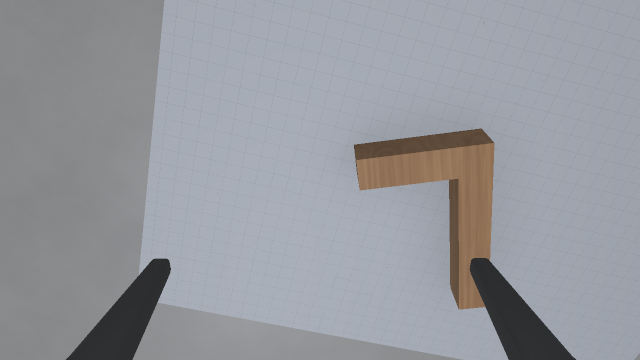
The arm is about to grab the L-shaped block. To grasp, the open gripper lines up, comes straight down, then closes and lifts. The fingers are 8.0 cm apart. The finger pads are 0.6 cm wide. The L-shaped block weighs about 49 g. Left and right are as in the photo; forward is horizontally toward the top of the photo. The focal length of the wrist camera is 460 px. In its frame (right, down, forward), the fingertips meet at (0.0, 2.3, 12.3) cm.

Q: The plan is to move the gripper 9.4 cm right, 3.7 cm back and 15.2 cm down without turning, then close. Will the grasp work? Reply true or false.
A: false

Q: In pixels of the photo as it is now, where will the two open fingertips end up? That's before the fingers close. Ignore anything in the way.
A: (410, 157) and (544, 157)

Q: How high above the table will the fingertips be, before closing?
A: 1.1 cm

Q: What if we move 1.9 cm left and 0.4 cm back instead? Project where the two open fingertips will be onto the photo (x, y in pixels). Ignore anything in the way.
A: (102, 276) and (398, 276)

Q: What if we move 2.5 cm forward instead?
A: (154, 180) and (485, 179)

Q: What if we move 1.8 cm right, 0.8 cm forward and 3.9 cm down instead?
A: (253, 174) and (492, 174)

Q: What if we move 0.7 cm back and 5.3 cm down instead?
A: (213, 192) and (426, 192)

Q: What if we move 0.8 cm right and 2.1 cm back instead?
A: (208, 324) and (486, 323)

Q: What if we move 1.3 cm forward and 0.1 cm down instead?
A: (163, 222) and (477, 222)

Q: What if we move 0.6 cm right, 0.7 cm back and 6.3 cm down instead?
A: (233, 179) and (435, 179)

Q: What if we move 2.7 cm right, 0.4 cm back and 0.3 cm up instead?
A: (269, 284) and (573, 284)
